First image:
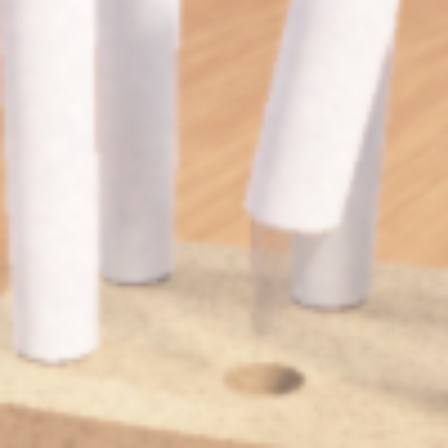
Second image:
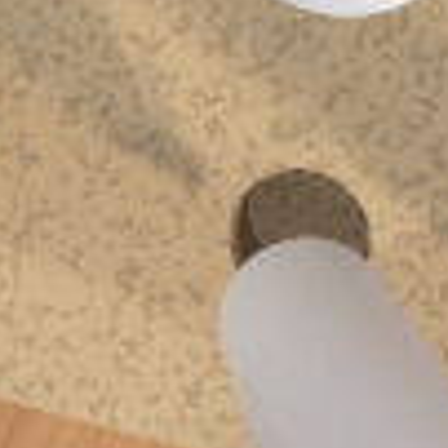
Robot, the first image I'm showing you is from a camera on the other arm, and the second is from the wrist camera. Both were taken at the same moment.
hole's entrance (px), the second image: x=299, y=240
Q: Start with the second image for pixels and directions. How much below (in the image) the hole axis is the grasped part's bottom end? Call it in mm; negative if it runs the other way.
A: 1.5
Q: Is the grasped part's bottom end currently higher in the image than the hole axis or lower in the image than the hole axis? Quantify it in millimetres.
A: 1.5 mm lower
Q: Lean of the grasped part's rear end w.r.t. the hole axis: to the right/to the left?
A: right
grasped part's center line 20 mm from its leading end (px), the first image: x=297, y=189
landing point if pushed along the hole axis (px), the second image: x=291, y=258
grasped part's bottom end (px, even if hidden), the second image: x=284, y=275
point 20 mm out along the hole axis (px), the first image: x=271, y=238
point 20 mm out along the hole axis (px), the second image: x=278, y=288
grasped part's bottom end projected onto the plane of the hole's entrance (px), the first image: x=259, y=383
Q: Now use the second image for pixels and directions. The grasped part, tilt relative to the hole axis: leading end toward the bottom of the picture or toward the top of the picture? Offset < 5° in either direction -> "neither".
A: neither
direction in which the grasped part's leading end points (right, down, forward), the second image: [-0.22, -0.24, 0.94]
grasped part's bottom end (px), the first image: x=261, y=334
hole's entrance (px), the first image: x=264, y=379
